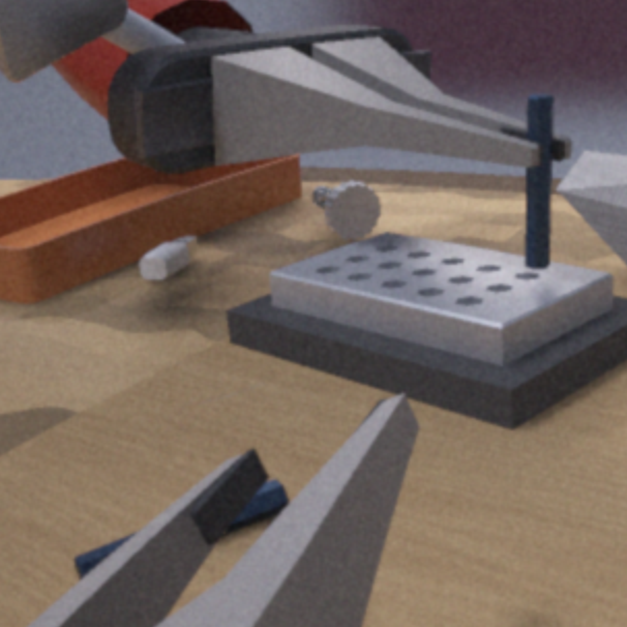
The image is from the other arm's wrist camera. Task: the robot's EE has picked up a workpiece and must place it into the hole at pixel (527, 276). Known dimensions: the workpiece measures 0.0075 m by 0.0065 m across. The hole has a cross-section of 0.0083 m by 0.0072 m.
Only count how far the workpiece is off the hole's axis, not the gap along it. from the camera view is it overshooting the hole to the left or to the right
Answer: to the right
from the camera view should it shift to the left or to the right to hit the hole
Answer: to the left
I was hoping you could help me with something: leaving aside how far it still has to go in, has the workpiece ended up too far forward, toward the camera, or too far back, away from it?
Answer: forward
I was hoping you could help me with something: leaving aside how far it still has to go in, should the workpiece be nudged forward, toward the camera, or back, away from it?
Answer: back
